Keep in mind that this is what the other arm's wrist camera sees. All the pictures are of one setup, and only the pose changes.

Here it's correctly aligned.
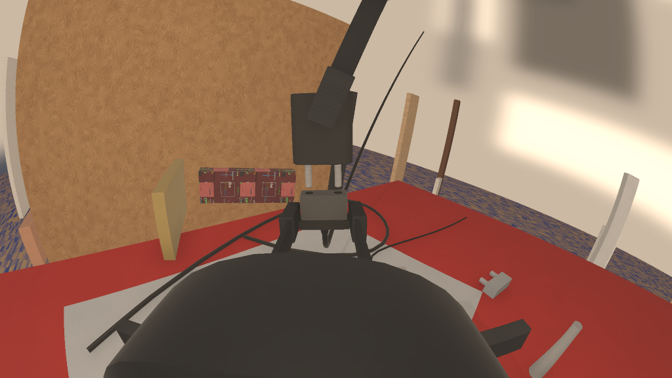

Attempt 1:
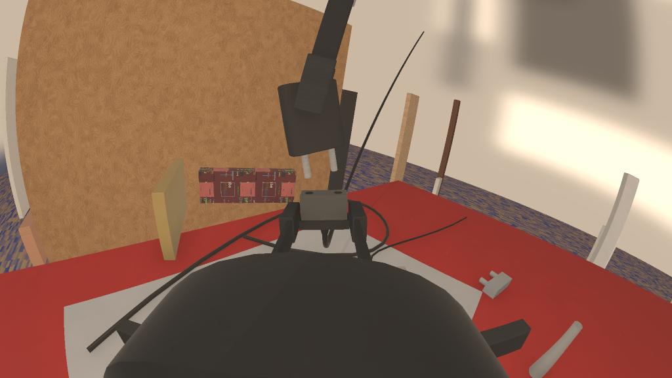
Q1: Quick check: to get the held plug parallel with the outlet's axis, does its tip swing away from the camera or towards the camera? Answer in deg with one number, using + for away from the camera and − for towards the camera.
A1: 1

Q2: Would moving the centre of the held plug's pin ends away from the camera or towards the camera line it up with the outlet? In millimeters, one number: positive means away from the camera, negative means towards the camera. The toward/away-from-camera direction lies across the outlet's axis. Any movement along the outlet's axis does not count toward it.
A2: -2.5

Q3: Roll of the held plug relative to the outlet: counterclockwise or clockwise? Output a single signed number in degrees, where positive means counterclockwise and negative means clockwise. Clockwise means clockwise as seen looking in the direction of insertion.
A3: 27

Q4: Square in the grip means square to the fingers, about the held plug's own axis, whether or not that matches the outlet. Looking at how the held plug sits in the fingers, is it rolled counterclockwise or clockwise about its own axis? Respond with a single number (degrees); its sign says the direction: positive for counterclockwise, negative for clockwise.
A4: 27

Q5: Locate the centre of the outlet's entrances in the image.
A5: (323, 192)

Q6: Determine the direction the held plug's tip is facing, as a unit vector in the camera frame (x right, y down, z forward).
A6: [0.14, 0.94, 0.32]

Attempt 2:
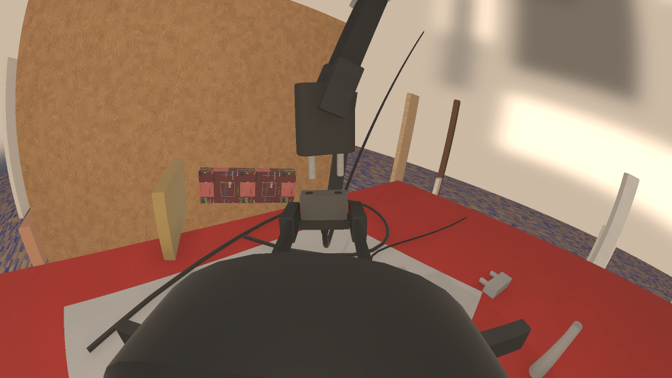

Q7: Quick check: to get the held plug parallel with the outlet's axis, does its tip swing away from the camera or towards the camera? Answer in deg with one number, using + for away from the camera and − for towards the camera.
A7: 0

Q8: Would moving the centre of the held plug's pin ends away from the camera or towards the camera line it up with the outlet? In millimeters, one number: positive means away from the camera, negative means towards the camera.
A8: -0.9

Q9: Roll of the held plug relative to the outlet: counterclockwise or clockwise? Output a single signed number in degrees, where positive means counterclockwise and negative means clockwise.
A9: 19

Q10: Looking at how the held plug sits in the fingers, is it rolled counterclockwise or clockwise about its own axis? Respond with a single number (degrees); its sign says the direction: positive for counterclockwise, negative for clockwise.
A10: 0

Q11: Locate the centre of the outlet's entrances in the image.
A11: (323, 192)

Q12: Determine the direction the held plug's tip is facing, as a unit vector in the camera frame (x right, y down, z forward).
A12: [0.01, 0.94, 0.33]

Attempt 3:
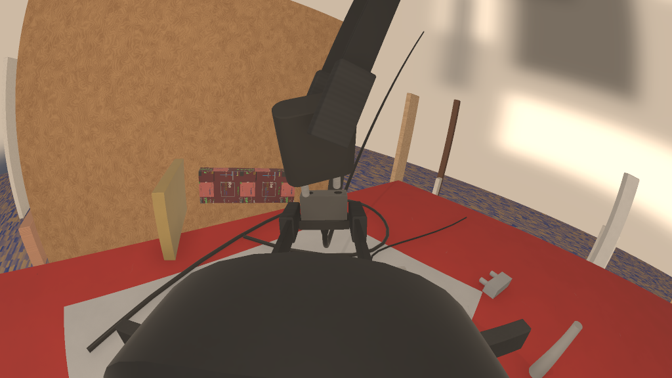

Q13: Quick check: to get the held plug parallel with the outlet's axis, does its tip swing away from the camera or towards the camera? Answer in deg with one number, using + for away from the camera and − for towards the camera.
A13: -31

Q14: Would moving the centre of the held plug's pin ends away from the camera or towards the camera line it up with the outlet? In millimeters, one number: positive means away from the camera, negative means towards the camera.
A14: 15.0

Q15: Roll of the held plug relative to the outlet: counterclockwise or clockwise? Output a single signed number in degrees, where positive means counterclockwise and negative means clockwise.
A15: 17

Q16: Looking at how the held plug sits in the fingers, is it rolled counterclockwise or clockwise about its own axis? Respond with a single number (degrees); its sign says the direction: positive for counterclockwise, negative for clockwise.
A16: -3

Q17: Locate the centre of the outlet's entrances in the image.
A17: (323, 192)

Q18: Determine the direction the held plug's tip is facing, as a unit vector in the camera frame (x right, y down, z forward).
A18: [0.00, 0.63, 0.77]
